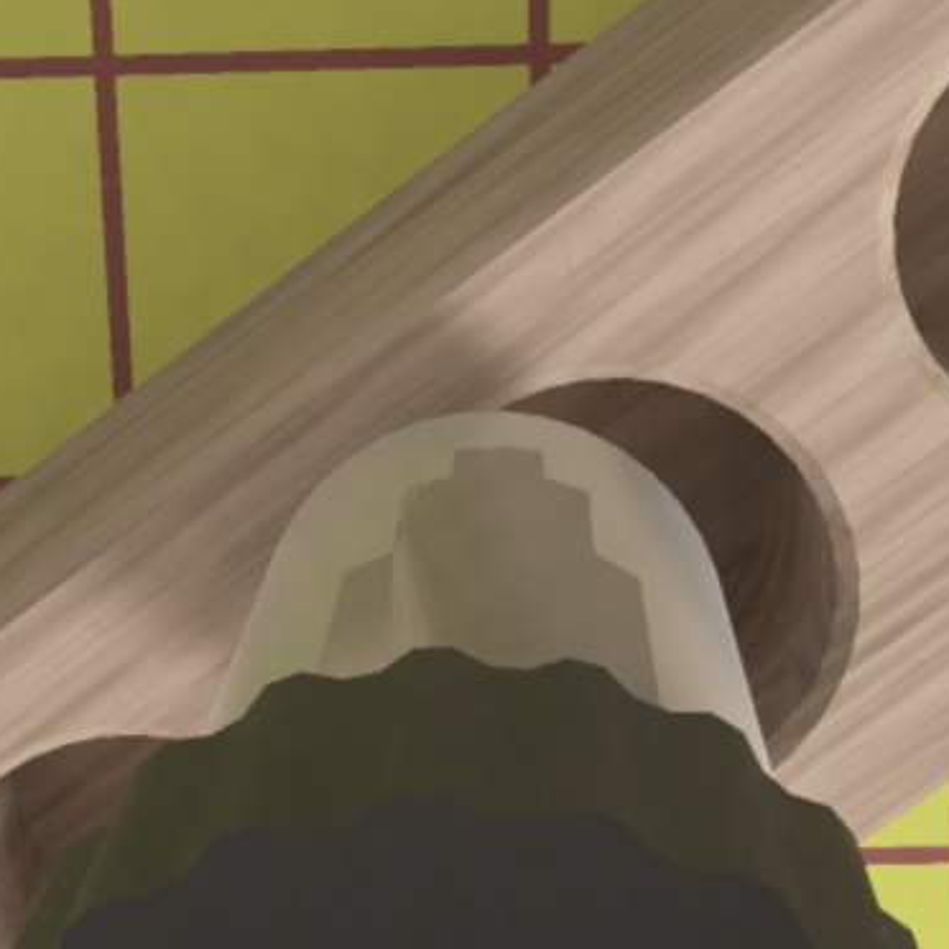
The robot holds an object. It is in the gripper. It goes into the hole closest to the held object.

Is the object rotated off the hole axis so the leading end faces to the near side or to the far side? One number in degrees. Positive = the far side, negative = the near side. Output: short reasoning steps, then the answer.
If it were straight, the object would be seen about 22° from end-on
It's seen about 19° from end-on
Its back end leans 22 - 19 = 3° to the near side, so its leading end points to the far side
Answer: +3
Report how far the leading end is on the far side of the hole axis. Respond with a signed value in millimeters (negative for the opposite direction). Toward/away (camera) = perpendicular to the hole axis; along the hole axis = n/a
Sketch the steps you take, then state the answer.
Leading end at (492, 633), hole at (615, 600)
Gap along the axis ≈ 9.2 mm
Pushed straight in, it lands at (490, 579)
Its miss has a component of 31.5 px to the near side
Scale that way ≈ 14.31 px/mm
Offset = 31.5 / 14.31 = 2.2 mm
Answer: -2.2
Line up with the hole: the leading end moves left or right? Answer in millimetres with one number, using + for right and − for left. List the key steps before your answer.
Leading end at (492, 633), hole at (615, 600)
Gap along the axis ≈ 9.2 mm
Pushed straight in, it lands at (490, 579)
Its miss has a component of 122.0 px left
Scale that way ≈ 15.09 px/mm
Offset = 122.0 / 15.09 = 8.1 mm
Answer: +8.1
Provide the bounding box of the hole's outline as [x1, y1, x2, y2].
[391, 383, 840, 808]
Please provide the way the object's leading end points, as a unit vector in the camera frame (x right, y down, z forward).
[0.04, -0.13, 0.99]
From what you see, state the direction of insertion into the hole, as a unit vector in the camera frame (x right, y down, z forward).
[0.01, -0.18, 0.98]
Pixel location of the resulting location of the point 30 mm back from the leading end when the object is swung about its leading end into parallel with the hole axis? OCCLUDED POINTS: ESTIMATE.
(496, 877)
